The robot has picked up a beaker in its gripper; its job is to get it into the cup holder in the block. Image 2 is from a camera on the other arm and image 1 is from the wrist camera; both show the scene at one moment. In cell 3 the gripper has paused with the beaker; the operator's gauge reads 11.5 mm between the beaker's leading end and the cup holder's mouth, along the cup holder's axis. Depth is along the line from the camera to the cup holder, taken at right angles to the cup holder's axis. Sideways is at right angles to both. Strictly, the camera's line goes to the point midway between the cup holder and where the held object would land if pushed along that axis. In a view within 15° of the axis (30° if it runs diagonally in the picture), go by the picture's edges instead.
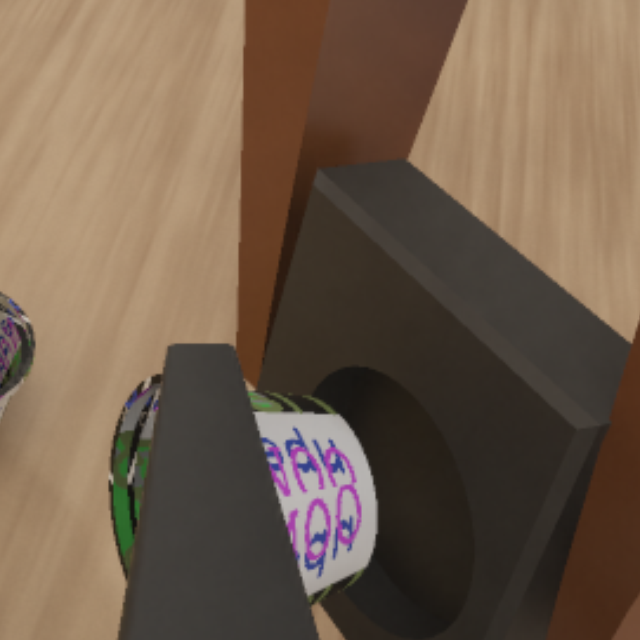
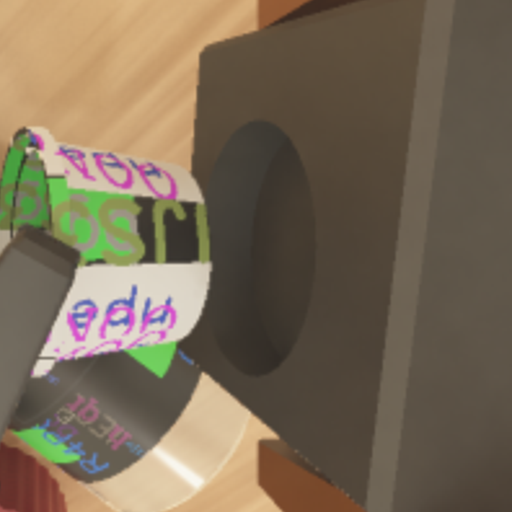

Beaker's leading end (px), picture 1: (312, 491)
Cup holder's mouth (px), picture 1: (378, 500)
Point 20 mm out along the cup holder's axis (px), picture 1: (242, 539)
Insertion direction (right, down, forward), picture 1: [0.87, -0.08, 0.48]
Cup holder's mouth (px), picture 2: (247, 248)
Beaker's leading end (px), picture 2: (167, 252)
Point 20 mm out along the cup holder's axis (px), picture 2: (88, 244)
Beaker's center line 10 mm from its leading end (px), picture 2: (87, 251)
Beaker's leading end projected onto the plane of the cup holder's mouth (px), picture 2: (265, 254)
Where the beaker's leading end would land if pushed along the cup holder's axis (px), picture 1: (388, 470)
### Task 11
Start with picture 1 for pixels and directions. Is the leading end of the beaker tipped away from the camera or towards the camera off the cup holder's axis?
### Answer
Away
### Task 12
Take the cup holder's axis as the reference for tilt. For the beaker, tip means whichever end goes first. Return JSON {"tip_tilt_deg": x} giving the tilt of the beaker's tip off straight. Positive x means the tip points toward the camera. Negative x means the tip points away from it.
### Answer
{"tip_tilt_deg": -4}
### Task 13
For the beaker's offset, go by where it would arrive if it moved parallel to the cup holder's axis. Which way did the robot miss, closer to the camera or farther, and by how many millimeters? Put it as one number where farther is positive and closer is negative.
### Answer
-4 mm
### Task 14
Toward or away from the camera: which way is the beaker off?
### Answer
Toward the camera
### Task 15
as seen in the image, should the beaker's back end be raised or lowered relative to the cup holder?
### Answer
it should be lowered.
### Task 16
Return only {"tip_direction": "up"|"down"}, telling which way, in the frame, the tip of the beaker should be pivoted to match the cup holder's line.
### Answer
{"tip_direction": "up"}
